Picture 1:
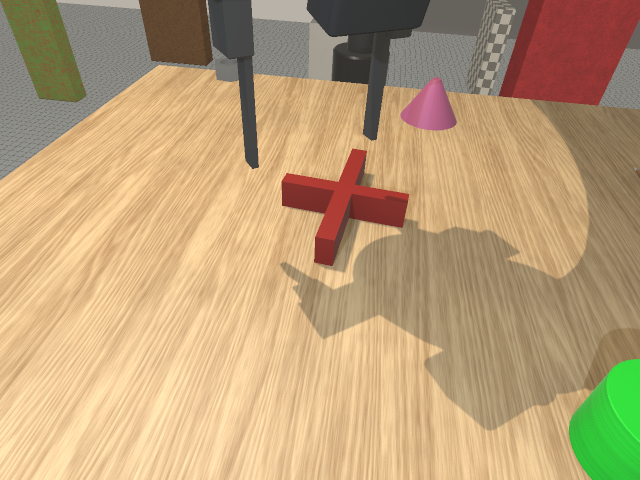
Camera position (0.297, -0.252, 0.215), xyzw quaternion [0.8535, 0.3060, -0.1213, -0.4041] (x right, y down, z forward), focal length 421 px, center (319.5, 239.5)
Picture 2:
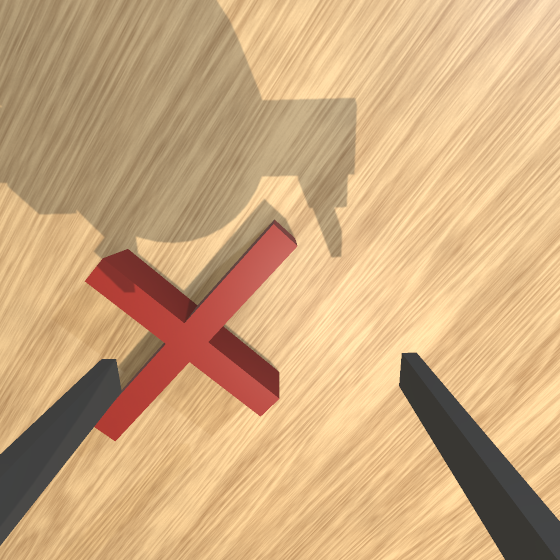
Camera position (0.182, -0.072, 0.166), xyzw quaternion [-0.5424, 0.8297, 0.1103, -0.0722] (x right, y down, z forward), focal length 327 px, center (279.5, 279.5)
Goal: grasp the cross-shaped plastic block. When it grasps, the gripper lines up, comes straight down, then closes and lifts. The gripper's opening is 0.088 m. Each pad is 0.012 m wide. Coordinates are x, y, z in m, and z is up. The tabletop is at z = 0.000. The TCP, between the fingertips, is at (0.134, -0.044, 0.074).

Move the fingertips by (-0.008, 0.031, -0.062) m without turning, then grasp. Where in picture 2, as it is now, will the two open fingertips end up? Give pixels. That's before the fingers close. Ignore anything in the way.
(133, 343) and (304, 339)

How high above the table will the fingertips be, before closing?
0.012 m

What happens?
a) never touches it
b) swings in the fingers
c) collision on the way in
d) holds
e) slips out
d
